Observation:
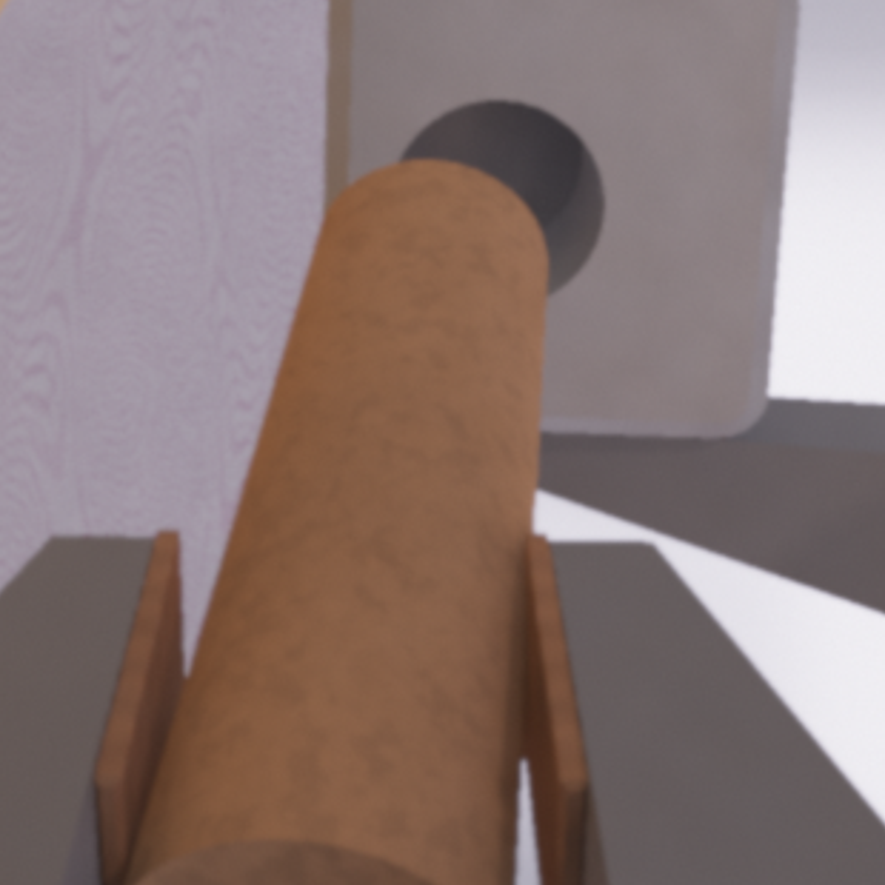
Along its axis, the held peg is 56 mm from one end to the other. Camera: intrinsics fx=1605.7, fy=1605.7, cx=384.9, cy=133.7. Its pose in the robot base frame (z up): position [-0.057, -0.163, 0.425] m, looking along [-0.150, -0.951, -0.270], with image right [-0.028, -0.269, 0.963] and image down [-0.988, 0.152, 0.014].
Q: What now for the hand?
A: Swing the held peg's rear end 5° to the right and 16° toward the top of the picture, pivoting on its tip. Move the held peg 5.3 mm to the right and 1.1 mm toward the top of the picture. Then slide it straight in.

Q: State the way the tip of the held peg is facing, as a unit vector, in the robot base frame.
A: [0.32, -0.94, -0.13]

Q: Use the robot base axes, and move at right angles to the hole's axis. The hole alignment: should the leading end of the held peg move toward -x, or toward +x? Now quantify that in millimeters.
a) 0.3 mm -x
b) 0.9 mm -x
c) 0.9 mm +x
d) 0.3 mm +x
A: c

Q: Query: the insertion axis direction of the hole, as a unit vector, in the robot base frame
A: [0.04, -0.97, -0.24]

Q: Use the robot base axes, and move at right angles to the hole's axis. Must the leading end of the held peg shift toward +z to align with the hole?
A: Yes
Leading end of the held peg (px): [430, 262]
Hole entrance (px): [496, 206]
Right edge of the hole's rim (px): [604, 206]
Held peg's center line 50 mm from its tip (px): [329, 853]
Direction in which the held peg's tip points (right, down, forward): [0.12, -0.46, 0.88]
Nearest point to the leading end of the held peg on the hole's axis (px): [503, 248]
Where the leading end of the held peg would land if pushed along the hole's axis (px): [430, 218]
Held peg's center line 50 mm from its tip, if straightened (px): [430, 586]
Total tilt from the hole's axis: 17°
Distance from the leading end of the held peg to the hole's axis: 5.4 mm
